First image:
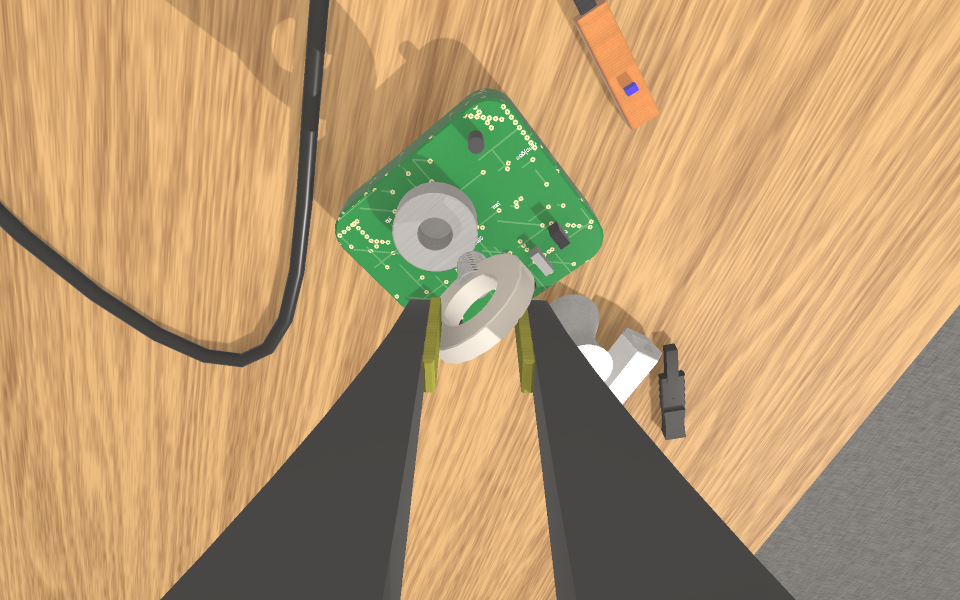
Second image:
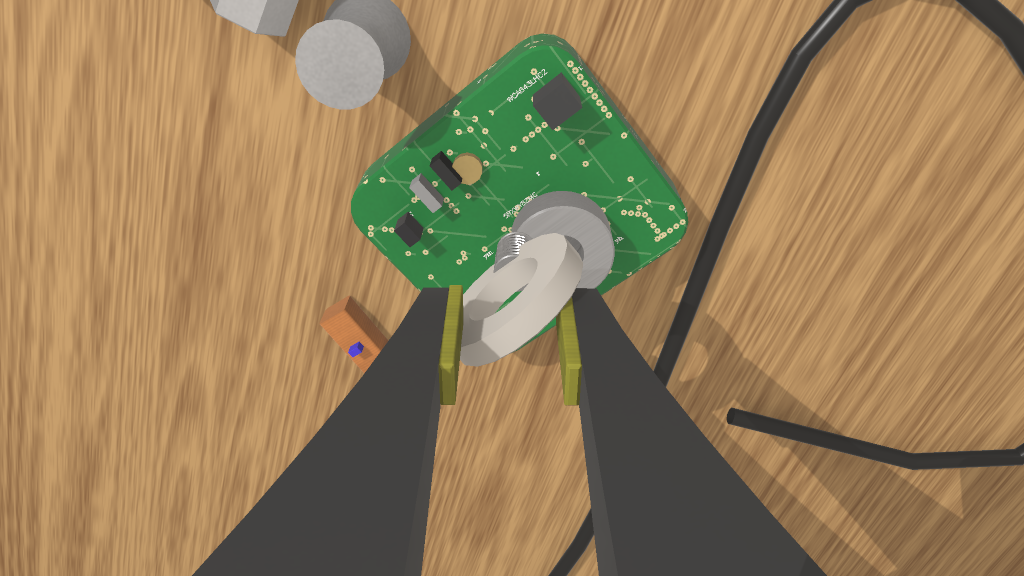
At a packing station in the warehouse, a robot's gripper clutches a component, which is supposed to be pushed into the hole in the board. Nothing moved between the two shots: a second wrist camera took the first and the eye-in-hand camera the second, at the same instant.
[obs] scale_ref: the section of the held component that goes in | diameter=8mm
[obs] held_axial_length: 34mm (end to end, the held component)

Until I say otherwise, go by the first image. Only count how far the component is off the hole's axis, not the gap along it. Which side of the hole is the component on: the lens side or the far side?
the far side

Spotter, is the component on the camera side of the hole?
No

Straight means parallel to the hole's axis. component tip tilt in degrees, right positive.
-2

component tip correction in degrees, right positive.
2

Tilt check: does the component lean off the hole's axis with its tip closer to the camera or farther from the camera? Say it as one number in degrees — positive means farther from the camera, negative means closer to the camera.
-1

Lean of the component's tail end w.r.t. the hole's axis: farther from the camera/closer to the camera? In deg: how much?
farther, 1°
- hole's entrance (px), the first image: x=435, y=234
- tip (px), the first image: x=472, y=264
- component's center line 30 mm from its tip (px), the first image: x=480, y=332
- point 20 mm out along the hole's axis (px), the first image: x=431, y=270
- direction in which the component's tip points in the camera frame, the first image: [-0.06, -0.51, 0.86]
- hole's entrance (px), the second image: x=562, y=255
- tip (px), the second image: x=517, y=249
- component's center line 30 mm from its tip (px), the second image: x=507, y=329
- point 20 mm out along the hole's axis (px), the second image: x=567, y=304
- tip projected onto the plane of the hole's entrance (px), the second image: x=517, y=233
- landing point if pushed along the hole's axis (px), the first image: x=472, y=251

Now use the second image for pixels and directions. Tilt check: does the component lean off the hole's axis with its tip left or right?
right

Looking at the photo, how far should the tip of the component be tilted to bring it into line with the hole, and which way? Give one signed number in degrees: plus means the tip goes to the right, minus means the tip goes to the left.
-2°

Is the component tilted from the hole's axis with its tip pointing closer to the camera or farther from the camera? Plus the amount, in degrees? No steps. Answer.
farther, 1°
